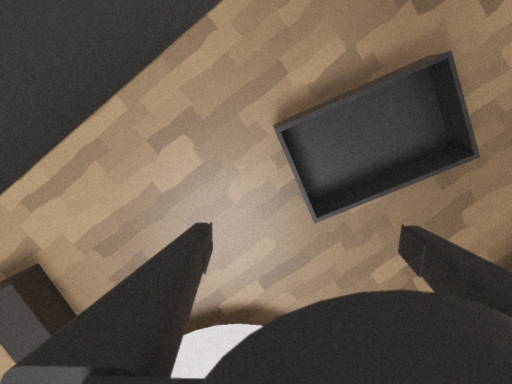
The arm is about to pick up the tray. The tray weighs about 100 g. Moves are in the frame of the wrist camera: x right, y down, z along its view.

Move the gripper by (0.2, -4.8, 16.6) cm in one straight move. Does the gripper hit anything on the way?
No.

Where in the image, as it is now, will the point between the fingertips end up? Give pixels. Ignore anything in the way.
(283, 164)

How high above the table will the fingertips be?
1.1 cm

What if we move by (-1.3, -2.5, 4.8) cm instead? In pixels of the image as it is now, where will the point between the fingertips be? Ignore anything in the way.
(272, 186)

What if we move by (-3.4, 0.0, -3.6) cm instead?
(227, 250)

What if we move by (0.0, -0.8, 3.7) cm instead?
(296, 215)

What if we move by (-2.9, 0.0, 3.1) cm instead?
(247, 230)

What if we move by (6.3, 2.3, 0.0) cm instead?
(439, 285)

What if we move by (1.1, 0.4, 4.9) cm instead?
(312, 233)

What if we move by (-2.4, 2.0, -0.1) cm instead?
(255, 280)
